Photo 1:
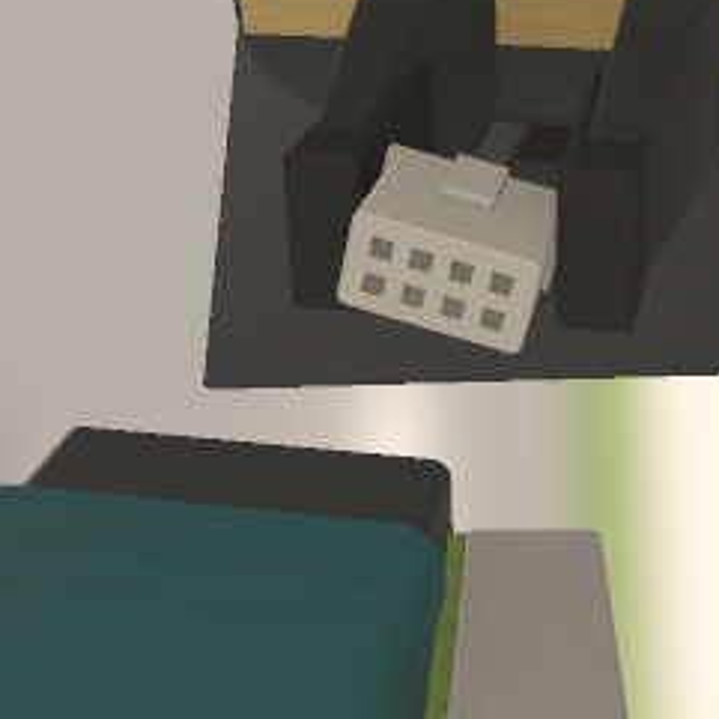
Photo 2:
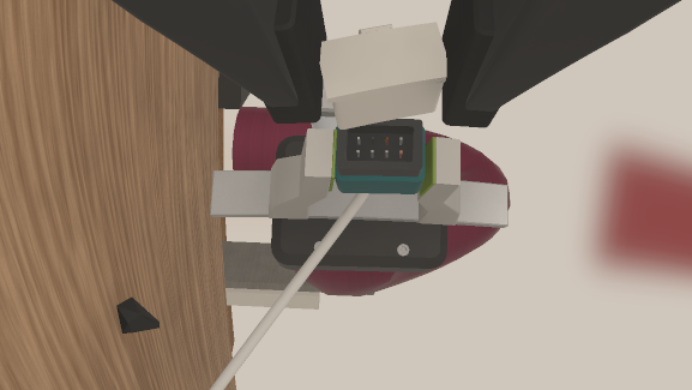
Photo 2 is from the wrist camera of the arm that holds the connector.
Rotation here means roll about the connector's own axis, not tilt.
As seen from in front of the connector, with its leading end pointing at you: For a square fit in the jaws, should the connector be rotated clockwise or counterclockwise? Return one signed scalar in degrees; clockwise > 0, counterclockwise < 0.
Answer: -14
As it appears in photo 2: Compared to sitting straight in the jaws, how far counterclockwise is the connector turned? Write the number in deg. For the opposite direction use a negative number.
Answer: +14
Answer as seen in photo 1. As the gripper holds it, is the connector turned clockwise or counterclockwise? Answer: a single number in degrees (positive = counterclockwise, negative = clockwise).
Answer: -14
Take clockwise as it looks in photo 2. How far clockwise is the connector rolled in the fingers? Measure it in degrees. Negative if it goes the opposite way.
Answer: -14
